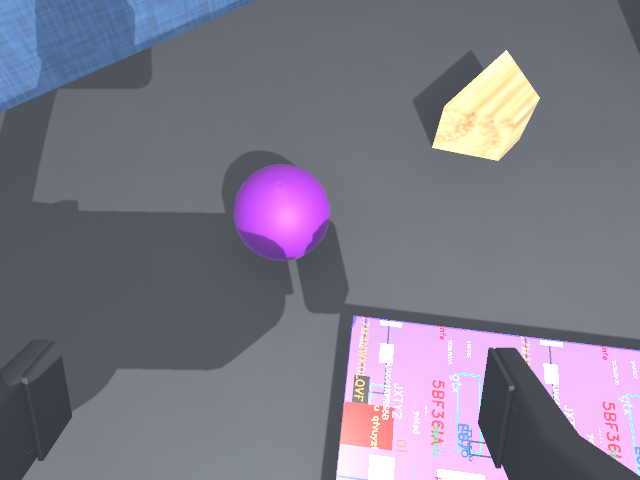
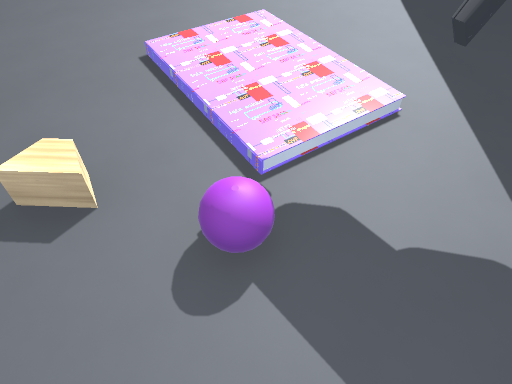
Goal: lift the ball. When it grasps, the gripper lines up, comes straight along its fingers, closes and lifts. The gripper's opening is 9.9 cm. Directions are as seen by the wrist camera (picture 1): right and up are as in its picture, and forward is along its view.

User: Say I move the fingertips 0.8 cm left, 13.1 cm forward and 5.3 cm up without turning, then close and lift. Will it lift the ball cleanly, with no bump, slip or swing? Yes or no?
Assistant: Yes

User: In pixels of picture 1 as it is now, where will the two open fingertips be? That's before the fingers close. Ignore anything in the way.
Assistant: (177, 197) and (384, 200)

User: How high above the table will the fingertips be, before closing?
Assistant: 3.4 cm
